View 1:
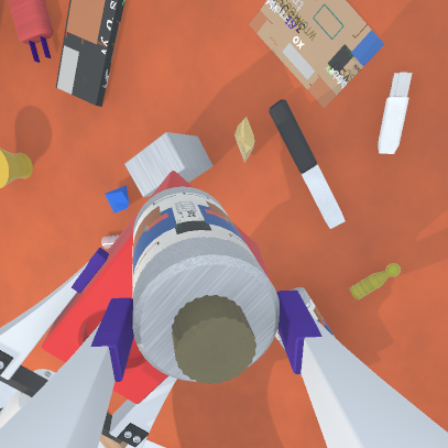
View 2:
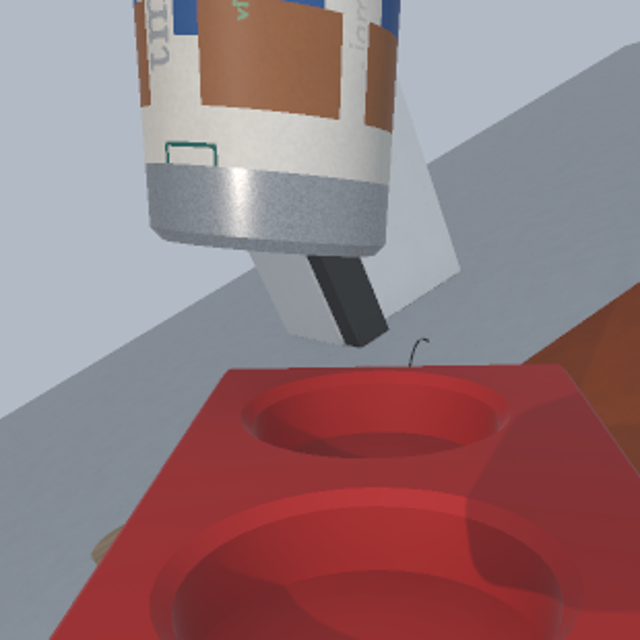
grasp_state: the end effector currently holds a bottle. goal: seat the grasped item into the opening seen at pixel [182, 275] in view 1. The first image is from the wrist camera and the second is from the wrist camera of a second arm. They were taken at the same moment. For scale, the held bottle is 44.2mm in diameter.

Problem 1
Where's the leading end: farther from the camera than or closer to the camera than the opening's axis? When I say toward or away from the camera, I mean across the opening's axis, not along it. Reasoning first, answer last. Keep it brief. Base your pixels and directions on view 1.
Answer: View 1: leading end at [181, 235], opening at [182, 275]
View 2: leading end at [270, 246], opening at [376, 408]
Let g be the gap along the axis, d the offset away from view 1's camera, and s the offset to the right in view 1
s ≈ -1.4 mm
In view 1 it looks -18.1 mm out along the axis: 0.44 g + 0.9 d + 0.01 s = -18.1
In view 2 it looks 30.4 mm out along the axis: 0.95 g - 0.25 d + 0.18 s = 30.4
Solving: g = 23.9 mm, d = -31.8 mm
Answer: closer
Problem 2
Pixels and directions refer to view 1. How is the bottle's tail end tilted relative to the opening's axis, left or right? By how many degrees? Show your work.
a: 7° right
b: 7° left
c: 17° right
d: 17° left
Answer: Leading end at [181, 235]
50 mm back along its center line: [196, 284]
If it were straight, that would be at [178, 286]
The difference has a component of 17.9 px right
At about 2.84 px/mm, that's 17.9 / 2.84 = 6.3 mm
Its tail end leans asin(6.3 / 50) = 7° that way, so its leading end points left
Answer: a
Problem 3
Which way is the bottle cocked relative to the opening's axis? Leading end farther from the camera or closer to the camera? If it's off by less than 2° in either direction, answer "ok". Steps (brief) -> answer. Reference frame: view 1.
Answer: Leading end at [181, 235]
50 mm back along its center line: [196, 284]
If it were straight, that would be at [178, 286]
The difference has a component of 2.5 px closer to the camera
At about 2.52 px/mm, that's 2.5 / 2.52 = 1.0 mm
Its tail end leans asin(1.0 / 50) = 1° that way, so its leading end points farther from the camera
Answer: ok
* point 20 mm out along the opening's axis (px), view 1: [181, 292]
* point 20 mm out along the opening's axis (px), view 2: [372, 290]
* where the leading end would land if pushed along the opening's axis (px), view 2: [282, 372]
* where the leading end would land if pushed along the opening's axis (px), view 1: [183, 218]
